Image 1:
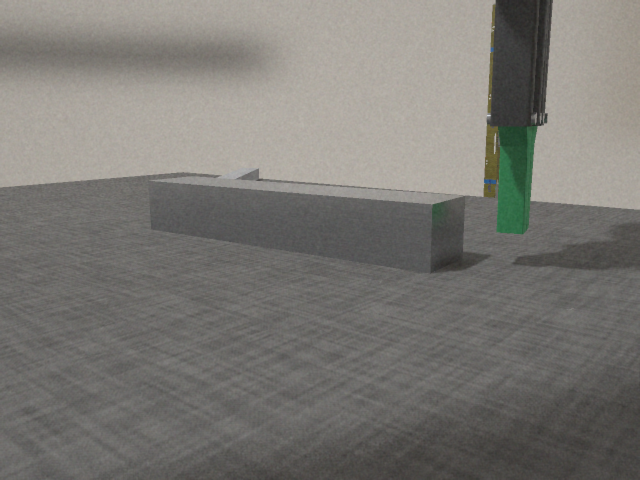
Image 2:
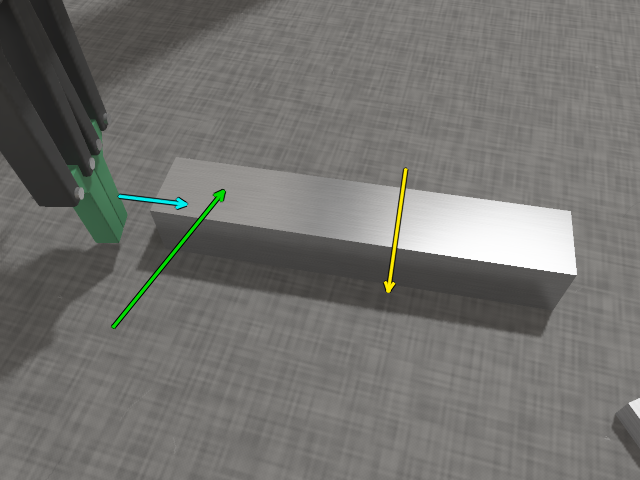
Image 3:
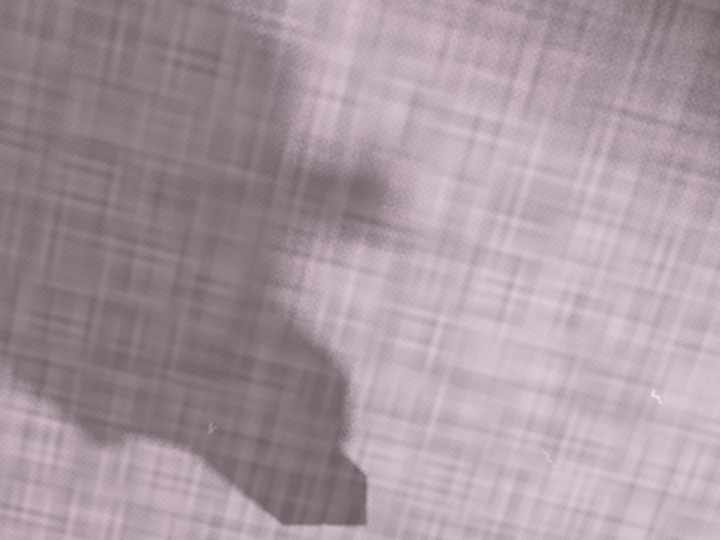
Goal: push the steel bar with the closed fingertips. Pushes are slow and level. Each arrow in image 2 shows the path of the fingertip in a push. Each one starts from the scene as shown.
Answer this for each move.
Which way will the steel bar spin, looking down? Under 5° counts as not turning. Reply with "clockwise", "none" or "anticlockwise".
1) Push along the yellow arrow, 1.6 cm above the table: clockwise
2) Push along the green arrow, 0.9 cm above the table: clockwise
